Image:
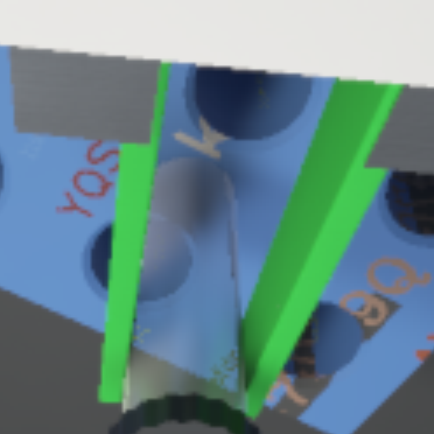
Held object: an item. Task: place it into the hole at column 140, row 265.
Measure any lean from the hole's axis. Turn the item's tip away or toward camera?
toward
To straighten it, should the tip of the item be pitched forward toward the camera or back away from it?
The tip should be pitched forward toward the camera.
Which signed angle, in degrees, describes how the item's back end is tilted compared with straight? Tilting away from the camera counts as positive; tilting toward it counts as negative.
-3°
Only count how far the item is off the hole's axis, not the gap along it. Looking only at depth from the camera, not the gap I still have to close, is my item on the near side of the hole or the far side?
It's on the near side.
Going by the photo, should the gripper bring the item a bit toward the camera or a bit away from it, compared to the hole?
A bit away from the camera, 19 mm.
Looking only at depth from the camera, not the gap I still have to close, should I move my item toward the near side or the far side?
Toward the far side.
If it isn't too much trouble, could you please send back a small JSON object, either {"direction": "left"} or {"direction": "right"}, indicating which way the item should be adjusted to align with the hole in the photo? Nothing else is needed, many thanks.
{"direction": "left"}
